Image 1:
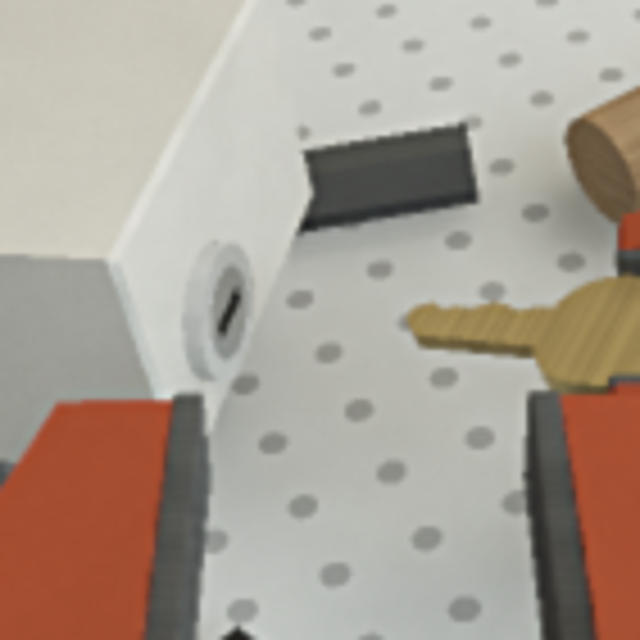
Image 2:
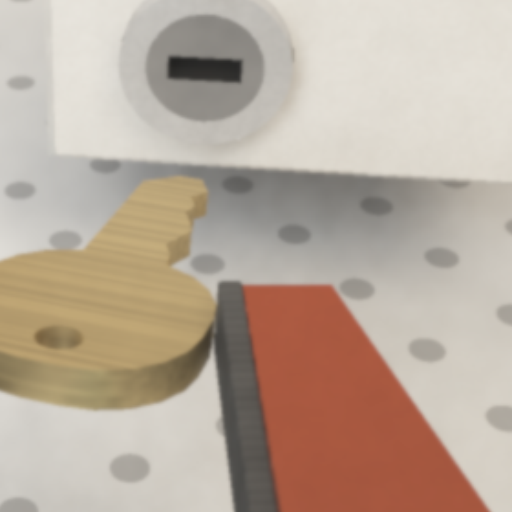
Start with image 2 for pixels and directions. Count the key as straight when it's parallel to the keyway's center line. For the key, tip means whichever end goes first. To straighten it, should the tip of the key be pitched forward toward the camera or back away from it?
The tip should be pitched forward toward the camera.
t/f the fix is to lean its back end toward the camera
false
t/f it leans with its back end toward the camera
true
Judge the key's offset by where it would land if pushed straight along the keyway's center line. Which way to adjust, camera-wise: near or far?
Far.
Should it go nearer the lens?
No
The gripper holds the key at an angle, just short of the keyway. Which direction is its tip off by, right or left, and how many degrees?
Right, 13 degrees
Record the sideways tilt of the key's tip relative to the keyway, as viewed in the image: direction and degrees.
Right, 13°
